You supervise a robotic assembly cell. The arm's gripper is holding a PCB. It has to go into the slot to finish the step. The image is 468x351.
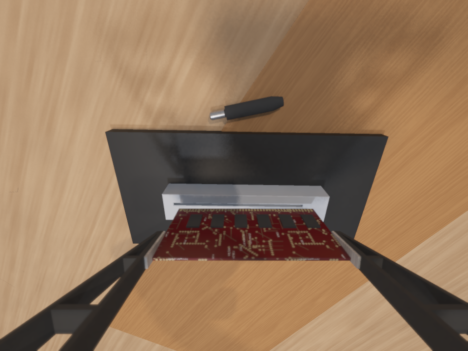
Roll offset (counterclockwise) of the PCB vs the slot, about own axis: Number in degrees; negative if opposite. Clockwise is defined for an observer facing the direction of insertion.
1
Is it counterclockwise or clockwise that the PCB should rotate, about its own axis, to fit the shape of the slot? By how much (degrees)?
1° clockwise
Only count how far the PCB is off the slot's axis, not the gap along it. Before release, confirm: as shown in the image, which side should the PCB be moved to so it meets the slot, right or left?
Left
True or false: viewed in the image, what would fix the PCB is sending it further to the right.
False
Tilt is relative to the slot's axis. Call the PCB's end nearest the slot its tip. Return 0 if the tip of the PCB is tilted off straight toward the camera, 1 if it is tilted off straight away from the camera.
1
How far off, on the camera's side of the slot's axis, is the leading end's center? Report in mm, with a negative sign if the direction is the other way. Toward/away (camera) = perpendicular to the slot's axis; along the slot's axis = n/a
0.1
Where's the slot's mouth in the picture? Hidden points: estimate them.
(238, 205)
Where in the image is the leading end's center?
(245, 209)
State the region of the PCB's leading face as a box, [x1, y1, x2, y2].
[182, 208, 309, 210]
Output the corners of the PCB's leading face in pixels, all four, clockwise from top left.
(182, 208), (309, 208), (309, 210), (182, 210)
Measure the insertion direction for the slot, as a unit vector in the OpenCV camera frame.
[0.00, -0.42, 0.91]
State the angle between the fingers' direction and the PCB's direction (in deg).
8
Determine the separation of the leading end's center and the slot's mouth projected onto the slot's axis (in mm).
5.7
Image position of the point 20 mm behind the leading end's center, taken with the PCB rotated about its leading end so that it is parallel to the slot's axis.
(247, 228)
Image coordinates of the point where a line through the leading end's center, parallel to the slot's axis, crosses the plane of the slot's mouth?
(245, 204)
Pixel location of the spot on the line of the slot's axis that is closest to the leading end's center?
(238, 209)
